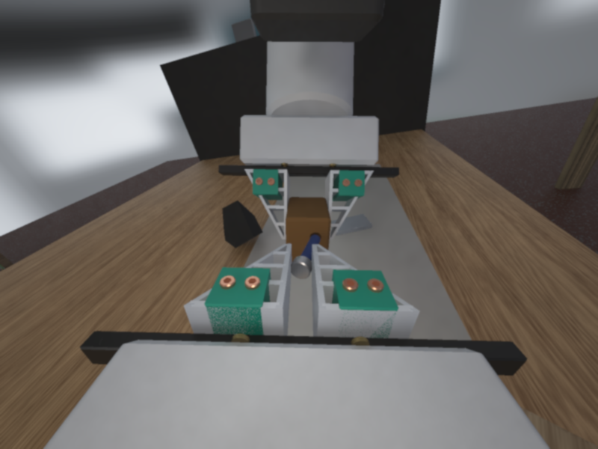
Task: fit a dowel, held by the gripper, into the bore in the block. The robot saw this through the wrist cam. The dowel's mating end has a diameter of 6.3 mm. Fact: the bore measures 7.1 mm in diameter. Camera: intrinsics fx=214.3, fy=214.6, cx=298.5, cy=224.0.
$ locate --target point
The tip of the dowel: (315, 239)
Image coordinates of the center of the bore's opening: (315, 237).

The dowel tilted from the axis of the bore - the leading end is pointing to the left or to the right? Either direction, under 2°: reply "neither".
Right

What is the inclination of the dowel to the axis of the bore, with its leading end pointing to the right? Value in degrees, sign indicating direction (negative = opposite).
16

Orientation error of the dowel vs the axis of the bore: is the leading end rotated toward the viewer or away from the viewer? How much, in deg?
Away, 4°

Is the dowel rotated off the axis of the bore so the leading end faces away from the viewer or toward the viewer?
Away

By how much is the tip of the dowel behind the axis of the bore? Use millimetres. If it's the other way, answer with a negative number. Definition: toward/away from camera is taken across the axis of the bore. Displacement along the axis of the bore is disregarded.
-3.5

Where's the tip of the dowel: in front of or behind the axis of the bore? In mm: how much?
In front, 3.5 mm
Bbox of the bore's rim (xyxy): [310, 232, 321, 242]
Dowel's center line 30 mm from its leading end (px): (300, 268)
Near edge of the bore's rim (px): (315, 232)
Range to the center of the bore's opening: 14.0 cm
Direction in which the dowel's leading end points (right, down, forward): [0.31, -0.43, 0.85]
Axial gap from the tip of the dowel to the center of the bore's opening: 7.2 mm
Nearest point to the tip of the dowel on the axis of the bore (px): (316, 243)
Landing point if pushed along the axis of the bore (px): (314, 233)
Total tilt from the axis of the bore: 17°
